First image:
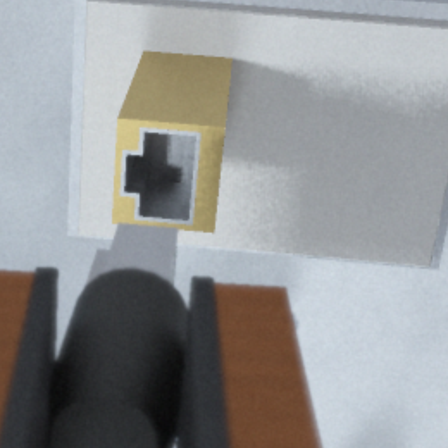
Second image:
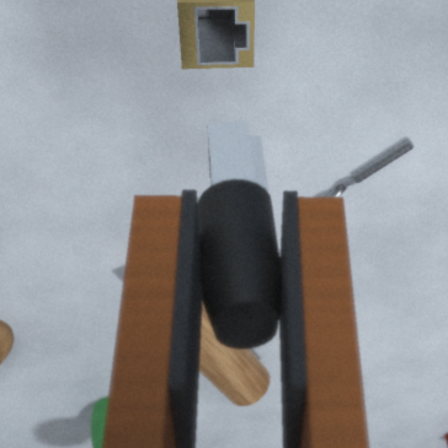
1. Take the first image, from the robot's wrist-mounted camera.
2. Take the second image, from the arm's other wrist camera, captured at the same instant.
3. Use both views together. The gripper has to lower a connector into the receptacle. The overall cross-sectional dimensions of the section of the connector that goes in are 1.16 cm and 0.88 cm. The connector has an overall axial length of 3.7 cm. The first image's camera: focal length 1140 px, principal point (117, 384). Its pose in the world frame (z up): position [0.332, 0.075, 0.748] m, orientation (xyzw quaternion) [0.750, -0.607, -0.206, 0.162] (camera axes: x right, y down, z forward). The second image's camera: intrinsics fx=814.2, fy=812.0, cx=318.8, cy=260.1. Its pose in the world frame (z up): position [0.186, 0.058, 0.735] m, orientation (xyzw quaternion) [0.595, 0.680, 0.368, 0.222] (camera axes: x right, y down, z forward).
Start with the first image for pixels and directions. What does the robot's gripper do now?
It's lined up and straight, so push it straight in.
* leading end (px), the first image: (145, 272)
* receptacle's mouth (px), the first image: (166, 177)
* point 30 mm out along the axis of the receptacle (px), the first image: (147, 265)
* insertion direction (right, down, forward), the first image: [0.11, -0.49, 0.86]
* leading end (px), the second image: (228, 146)
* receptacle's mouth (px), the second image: (217, 36)
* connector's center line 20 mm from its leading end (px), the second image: (237, 234)
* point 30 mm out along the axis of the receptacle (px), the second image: (227, 139)
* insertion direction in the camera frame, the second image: [-0.14, -0.76, 0.63]
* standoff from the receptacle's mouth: 32.0 mm
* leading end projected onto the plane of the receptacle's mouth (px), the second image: (217, 36)
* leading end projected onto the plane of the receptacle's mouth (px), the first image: (166, 177)
